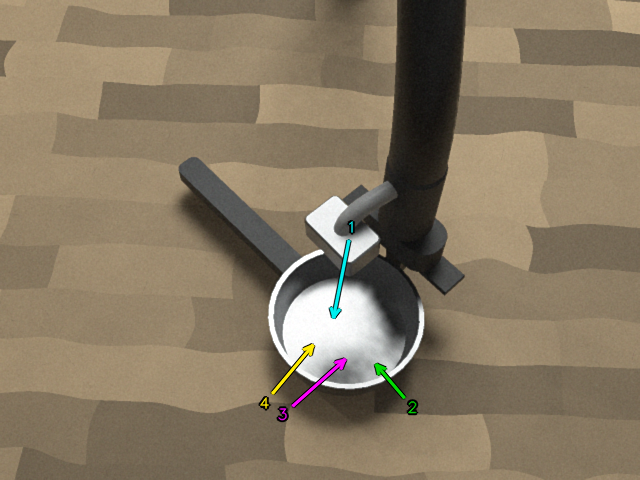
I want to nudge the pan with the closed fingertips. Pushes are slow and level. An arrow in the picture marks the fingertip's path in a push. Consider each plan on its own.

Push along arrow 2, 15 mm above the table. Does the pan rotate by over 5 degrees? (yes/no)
no

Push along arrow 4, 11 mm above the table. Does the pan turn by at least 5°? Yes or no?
No
